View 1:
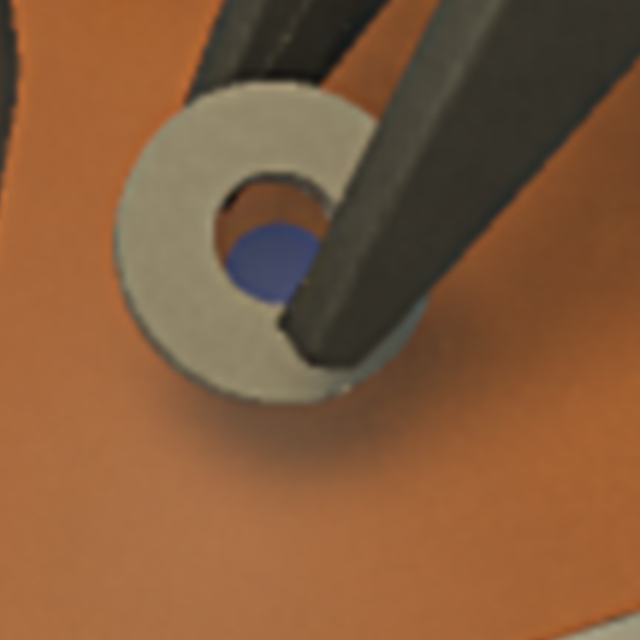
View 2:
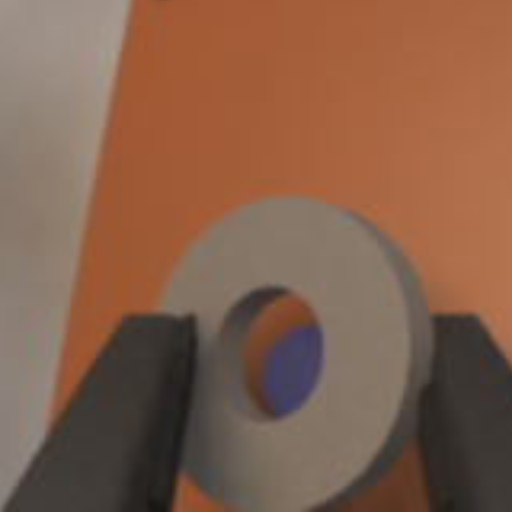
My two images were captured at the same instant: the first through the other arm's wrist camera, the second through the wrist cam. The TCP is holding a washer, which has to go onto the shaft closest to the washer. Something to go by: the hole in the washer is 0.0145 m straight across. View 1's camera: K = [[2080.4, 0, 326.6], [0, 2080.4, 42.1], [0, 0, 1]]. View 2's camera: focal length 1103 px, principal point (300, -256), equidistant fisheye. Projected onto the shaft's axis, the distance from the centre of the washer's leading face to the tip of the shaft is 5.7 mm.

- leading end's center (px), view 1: (271, 247)
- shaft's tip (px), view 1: (279, 269)
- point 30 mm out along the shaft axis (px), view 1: (293, 115)
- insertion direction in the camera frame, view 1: [-0.07, 0.59, 0.81]
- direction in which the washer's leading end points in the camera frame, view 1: [-0.23, 0.32, 0.92]
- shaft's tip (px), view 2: (312, 376)
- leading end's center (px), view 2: (295, 358)
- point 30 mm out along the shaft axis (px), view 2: (203, 333)
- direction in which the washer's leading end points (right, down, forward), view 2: [0.61, 0.49, 0.62]
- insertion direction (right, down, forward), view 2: [0.32, 0.61, 0.73]
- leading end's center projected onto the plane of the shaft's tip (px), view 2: (311, 364)
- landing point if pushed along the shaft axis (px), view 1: (268, 274)

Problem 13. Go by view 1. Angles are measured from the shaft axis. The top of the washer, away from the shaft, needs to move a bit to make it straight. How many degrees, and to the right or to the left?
11° to the left

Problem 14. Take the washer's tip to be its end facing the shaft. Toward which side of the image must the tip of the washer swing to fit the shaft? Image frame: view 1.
Right

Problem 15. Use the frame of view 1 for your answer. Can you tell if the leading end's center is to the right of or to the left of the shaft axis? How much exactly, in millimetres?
left, 1 mm

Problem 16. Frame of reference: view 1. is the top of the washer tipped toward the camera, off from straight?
yes

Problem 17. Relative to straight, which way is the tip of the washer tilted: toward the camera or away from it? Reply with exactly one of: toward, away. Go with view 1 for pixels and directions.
away

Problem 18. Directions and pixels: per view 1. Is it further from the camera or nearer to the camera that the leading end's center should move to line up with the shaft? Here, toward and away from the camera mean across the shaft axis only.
further

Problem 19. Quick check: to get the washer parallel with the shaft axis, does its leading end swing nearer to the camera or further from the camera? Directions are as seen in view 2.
further

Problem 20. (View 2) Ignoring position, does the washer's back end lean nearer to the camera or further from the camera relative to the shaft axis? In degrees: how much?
further, 17°
